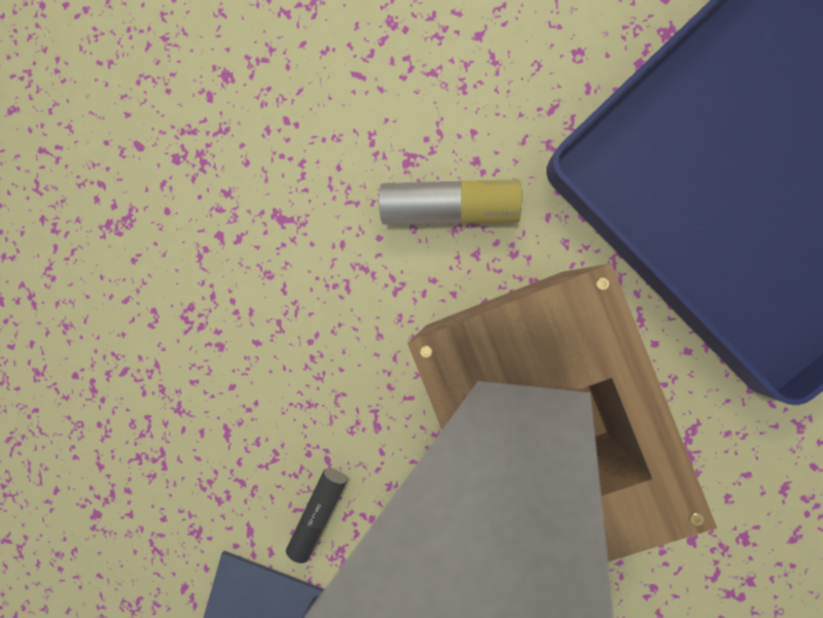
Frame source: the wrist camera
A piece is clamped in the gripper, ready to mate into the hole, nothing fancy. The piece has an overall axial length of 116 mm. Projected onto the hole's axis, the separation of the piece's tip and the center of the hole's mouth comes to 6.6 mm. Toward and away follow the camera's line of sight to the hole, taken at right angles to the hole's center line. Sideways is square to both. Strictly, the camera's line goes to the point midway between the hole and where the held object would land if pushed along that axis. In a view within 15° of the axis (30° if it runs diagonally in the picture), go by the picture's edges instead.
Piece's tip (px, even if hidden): (530, 437)
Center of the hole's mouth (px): (579, 446)
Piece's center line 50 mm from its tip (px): (510, 517)
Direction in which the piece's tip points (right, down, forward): [0.33, -0.12, 0.94]
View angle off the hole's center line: 22°
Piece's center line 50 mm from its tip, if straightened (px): (558, 506)
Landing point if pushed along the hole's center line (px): (527, 431)
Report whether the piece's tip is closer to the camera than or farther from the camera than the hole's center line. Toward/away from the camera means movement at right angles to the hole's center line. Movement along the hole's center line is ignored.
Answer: Closer
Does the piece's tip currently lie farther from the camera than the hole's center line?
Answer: No
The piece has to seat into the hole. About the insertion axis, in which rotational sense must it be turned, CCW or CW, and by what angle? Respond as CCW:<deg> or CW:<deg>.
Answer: CCW:24
